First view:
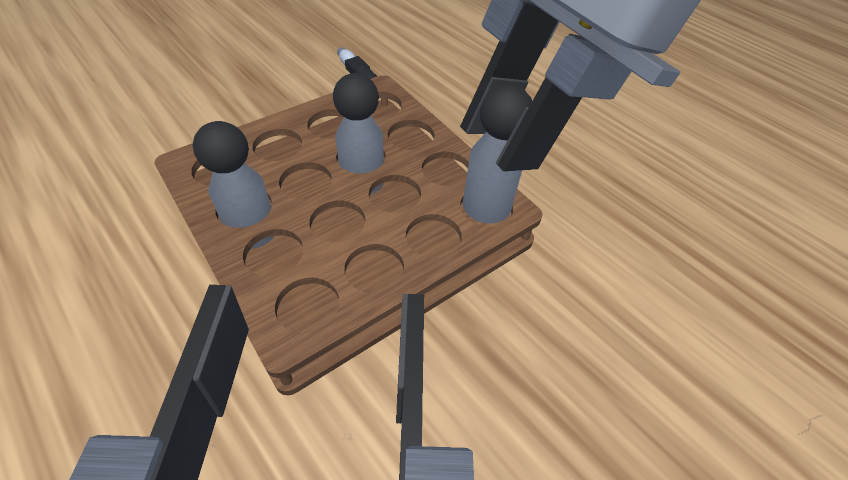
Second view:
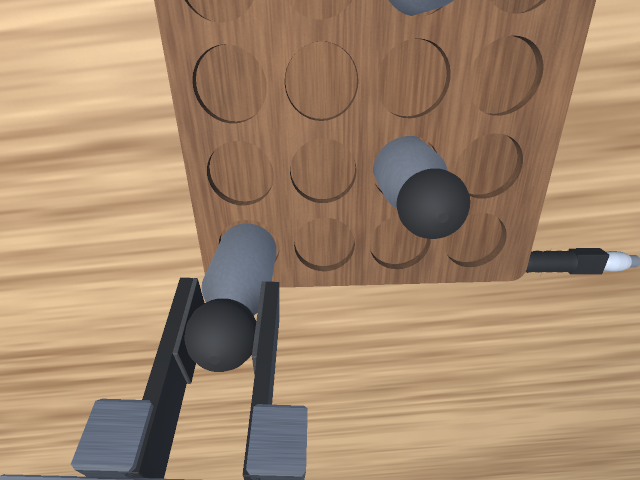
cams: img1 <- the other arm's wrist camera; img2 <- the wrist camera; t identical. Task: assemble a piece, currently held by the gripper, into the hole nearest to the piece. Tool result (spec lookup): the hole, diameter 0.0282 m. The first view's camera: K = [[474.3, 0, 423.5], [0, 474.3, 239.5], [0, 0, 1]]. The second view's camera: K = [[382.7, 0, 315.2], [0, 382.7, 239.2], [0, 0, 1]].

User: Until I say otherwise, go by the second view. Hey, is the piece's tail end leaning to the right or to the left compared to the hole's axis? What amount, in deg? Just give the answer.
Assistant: 0°

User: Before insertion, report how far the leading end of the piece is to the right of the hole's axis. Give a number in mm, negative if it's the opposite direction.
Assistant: 0

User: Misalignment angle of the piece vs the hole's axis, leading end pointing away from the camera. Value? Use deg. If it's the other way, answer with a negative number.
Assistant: 0

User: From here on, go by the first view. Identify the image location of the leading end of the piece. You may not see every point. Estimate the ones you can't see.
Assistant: (486, 205)

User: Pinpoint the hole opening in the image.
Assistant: (486, 206)

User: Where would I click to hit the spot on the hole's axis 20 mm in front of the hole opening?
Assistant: (492, 179)

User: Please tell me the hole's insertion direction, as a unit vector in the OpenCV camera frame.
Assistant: [-0.04, 0.62, 0.79]

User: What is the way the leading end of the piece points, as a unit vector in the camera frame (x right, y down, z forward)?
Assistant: [-0.04, 0.62, 0.79]

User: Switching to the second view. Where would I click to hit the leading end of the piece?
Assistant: (248, 248)

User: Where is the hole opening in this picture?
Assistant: (249, 247)

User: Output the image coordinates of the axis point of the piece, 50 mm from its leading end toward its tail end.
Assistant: (227, 316)

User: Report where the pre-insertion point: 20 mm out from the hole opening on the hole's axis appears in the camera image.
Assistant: (242, 270)

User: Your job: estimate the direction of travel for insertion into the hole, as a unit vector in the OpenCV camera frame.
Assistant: [-0.01, -0.45, 0.89]

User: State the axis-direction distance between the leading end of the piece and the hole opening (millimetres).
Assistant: 1 mm

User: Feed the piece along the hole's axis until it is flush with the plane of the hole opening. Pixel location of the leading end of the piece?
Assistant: (249, 247)

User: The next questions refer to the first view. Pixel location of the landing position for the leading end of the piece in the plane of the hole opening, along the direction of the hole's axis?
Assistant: (486, 206)
